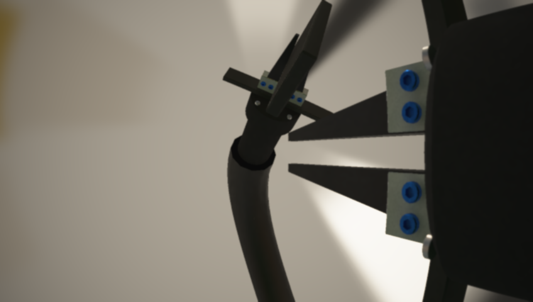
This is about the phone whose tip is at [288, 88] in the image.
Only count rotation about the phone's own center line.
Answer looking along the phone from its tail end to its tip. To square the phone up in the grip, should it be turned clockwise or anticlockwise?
Clockwise
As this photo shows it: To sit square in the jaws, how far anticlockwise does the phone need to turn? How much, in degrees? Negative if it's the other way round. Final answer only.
5
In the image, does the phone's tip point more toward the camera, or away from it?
Toward
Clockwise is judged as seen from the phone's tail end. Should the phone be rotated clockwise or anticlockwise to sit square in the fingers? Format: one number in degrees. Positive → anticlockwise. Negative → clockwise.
-5
